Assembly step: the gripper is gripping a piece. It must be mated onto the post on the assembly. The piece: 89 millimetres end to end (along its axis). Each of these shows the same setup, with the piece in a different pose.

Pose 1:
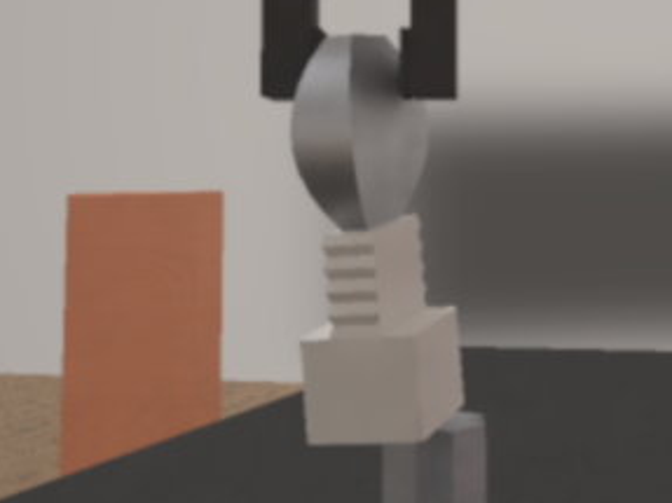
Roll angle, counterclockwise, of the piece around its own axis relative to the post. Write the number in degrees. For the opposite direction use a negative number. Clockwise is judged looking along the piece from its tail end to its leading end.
24

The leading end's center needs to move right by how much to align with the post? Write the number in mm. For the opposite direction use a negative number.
10.4

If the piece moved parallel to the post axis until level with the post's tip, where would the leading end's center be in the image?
(389, 434)

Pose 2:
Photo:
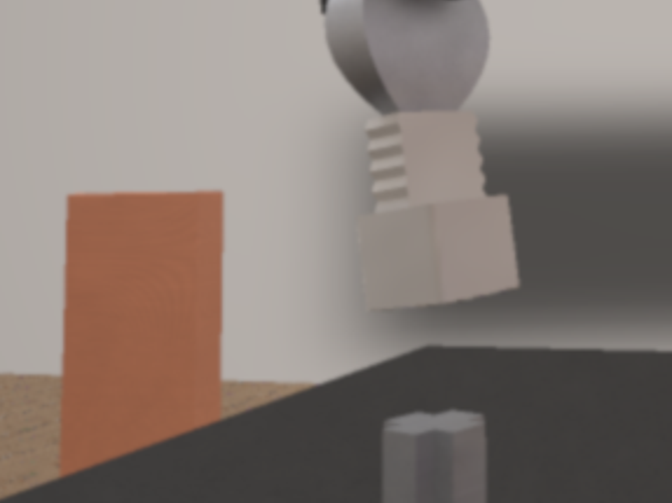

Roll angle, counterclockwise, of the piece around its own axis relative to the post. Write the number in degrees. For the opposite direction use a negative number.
0

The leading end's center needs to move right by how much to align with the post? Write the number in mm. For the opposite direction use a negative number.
-2.3

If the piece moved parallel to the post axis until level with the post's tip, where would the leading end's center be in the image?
(444, 417)

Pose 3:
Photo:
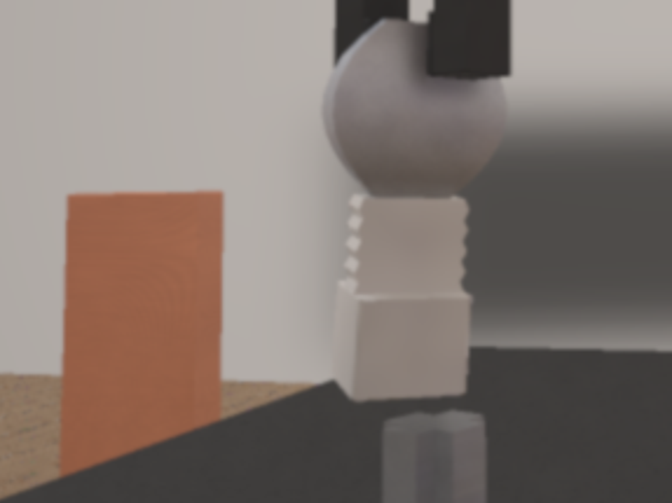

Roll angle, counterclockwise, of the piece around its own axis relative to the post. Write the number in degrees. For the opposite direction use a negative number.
-29

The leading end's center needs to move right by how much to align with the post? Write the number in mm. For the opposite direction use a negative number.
8.9

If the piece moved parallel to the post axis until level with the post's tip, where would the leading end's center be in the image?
(396, 416)

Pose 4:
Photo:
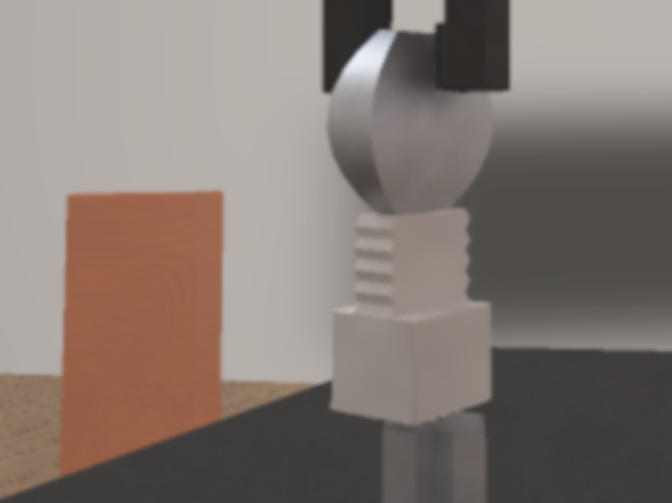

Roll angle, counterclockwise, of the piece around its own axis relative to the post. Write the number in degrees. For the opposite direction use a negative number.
4

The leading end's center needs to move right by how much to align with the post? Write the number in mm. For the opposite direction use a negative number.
5.2

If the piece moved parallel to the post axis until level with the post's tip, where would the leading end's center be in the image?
(412, 423)

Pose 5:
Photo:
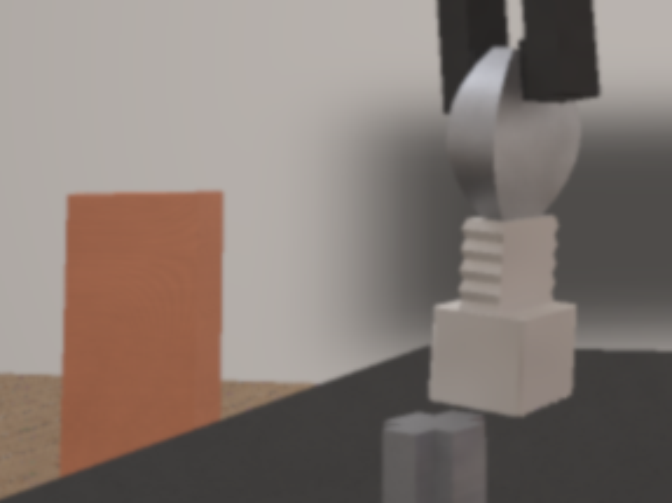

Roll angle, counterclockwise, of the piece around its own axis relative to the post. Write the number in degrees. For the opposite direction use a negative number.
10

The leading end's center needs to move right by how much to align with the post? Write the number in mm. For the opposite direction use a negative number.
-16.4

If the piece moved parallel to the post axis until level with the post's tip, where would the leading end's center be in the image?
(501, 403)

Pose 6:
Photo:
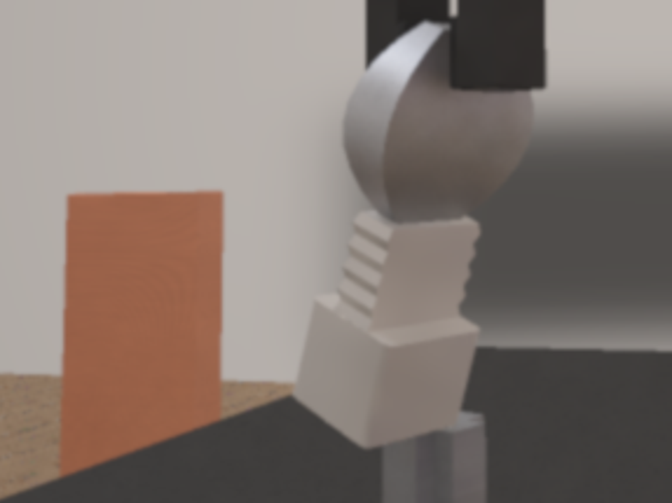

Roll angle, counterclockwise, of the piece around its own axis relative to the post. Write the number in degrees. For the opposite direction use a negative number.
-2

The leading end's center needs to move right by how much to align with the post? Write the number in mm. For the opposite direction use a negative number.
13.4

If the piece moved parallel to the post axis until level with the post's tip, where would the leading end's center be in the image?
(375, 438)

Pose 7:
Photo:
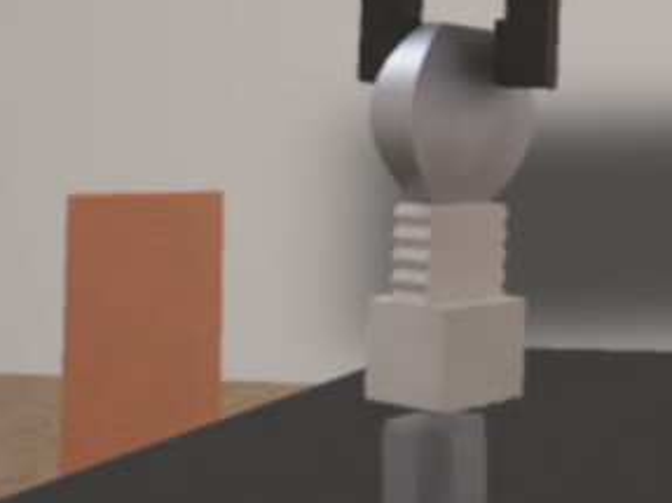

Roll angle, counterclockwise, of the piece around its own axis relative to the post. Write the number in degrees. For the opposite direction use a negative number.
0

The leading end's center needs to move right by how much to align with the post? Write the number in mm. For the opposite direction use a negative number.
-2.3

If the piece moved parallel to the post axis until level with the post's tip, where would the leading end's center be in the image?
(444, 422)

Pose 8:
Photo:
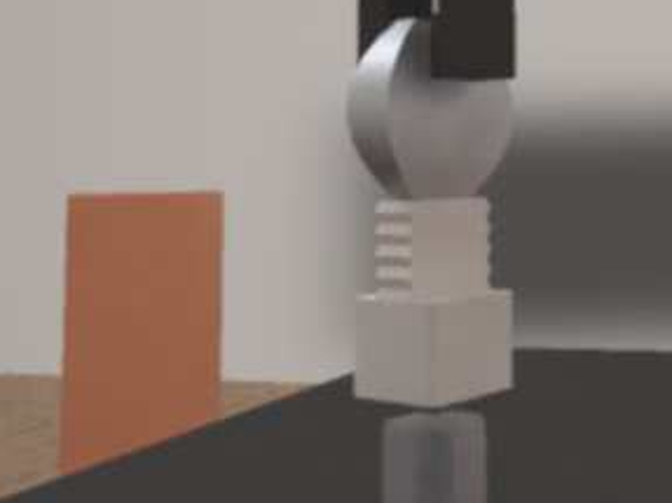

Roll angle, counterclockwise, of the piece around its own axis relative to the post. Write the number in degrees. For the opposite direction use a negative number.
0

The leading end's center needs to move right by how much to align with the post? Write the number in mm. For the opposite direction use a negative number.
0.0

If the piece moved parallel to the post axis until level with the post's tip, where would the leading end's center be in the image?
(434, 422)
